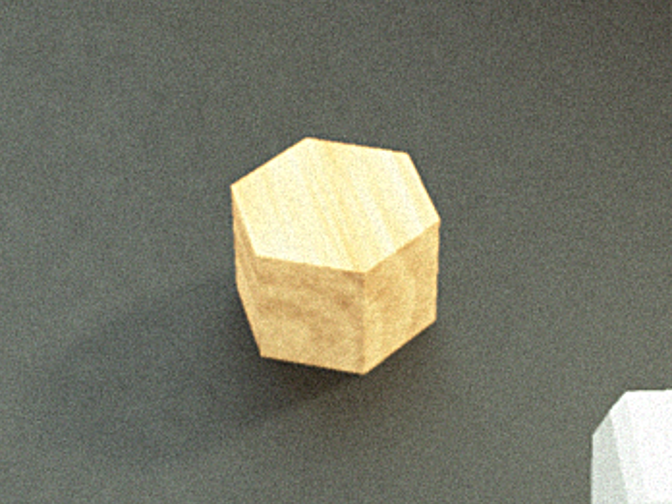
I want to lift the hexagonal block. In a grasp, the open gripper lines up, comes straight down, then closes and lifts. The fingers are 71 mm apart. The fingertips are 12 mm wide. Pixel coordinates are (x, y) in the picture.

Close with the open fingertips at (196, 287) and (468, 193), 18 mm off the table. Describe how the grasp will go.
It's held firmly, and lifts cleanly.
